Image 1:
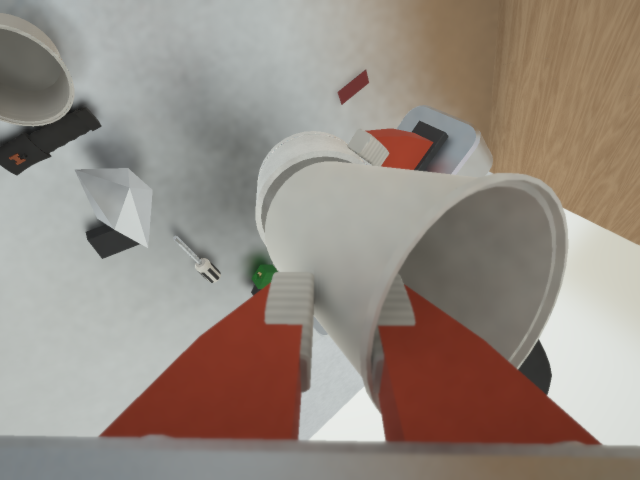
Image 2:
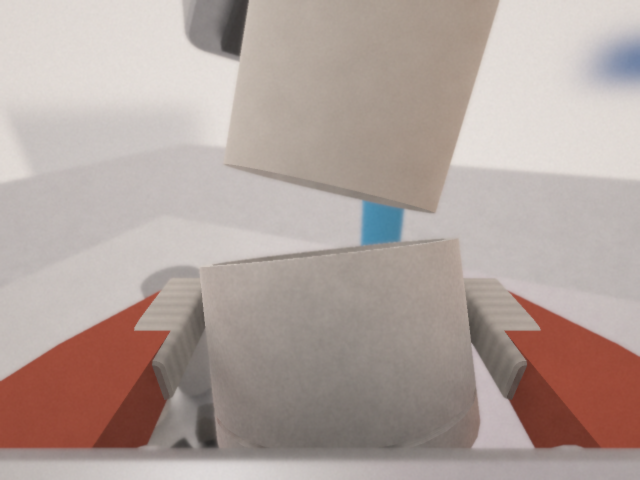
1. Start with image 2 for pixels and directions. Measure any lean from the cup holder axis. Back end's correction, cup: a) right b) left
b
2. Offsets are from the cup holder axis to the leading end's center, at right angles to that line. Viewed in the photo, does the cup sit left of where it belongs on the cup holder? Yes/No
No
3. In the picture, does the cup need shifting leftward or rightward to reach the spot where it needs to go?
It needs shifting leftward.
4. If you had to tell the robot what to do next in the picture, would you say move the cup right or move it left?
I'd say move it left.
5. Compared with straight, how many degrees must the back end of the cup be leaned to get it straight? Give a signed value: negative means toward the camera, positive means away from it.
+8°
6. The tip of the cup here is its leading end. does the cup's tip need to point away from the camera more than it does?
no
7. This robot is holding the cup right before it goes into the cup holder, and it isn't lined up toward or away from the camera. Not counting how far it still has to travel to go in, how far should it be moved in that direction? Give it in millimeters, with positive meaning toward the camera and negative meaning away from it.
+1.8 mm
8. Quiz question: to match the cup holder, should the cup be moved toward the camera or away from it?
Toward it
